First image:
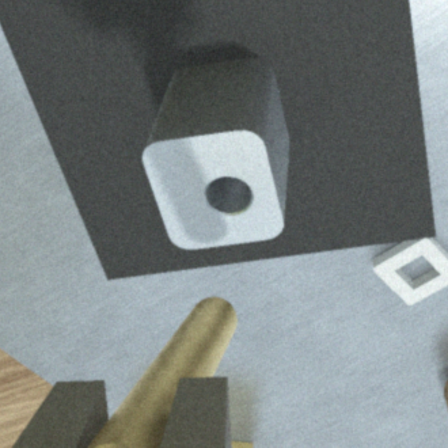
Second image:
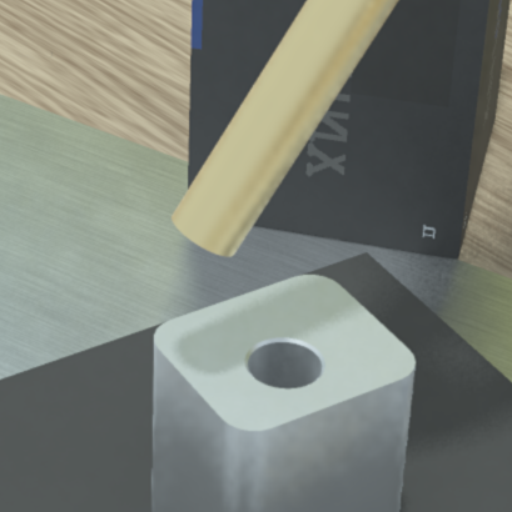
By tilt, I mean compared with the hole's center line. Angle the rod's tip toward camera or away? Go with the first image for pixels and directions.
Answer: toward

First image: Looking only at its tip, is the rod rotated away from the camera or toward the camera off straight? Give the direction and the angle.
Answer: Away from the camera, 32°

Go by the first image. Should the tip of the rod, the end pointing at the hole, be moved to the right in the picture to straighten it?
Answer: No

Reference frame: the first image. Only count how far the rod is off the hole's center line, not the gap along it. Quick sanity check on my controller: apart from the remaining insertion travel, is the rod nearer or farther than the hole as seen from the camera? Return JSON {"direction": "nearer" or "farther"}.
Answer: {"direction": "farther"}
